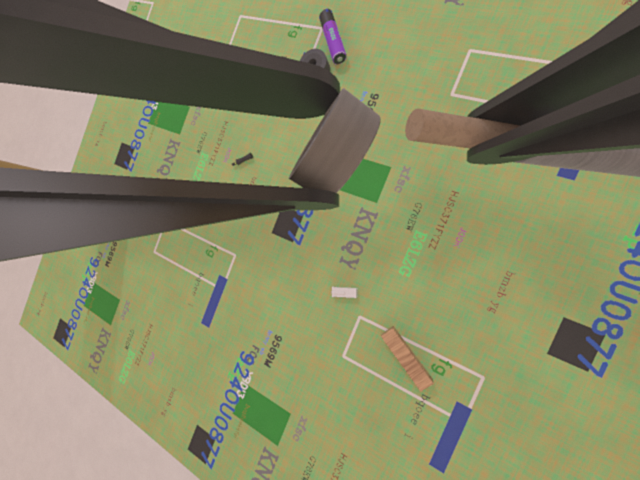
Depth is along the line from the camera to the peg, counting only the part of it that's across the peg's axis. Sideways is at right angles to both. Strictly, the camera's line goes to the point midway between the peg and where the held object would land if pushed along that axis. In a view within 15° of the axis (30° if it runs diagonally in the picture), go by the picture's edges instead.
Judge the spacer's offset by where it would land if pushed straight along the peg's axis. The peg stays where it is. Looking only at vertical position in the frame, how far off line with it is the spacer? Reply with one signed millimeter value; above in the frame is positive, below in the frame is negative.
-8.3 mm
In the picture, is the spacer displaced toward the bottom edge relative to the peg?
Yes
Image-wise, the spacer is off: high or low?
Low
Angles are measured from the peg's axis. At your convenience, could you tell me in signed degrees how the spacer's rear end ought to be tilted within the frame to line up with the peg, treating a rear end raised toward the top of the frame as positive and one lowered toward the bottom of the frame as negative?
-27°
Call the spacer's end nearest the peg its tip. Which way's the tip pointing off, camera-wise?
Toward the camera.
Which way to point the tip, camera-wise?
Away from the camera.
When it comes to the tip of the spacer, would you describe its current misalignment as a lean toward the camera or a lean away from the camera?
Toward
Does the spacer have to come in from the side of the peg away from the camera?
No
